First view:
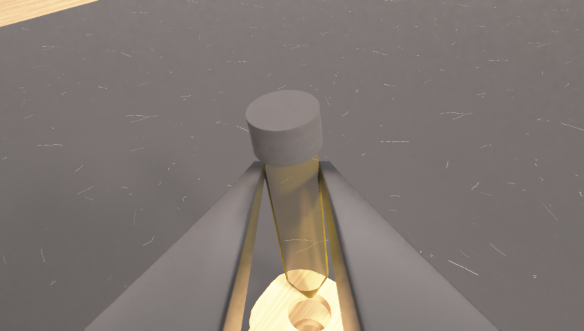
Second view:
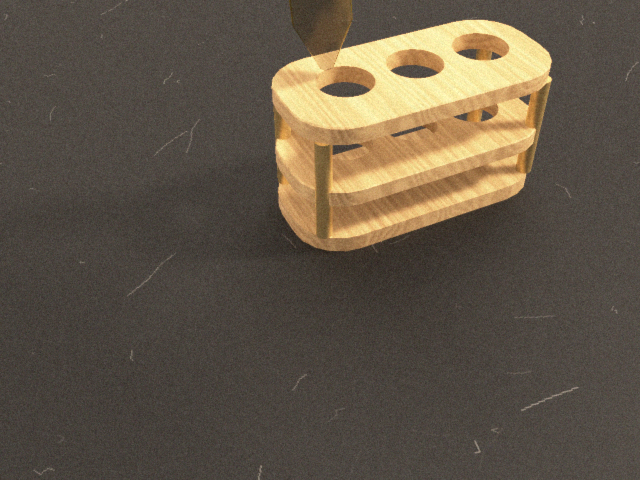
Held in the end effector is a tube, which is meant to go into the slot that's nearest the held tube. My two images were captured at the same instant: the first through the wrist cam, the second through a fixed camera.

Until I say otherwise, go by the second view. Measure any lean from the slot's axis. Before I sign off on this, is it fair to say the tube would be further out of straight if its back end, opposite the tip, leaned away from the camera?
No
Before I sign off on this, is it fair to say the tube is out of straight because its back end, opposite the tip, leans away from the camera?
No
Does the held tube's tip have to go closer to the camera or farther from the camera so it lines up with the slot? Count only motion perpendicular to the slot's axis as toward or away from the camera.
closer
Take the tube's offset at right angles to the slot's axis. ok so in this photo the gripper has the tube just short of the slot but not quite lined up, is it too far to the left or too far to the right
too far to the left
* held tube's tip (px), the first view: (310, 293)
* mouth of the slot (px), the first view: (309, 312)
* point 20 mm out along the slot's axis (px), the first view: (311, 283)
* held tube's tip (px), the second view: (326, 66)
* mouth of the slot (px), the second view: (345, 81)
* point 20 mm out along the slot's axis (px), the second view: (346, 15)
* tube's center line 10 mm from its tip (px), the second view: (323, 35)
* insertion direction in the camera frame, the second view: [0.02, 0.74, 0.68]
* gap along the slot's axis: 3 mm
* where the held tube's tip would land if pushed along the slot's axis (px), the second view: (326, 75)
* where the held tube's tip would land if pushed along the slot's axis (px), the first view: (309, 297)
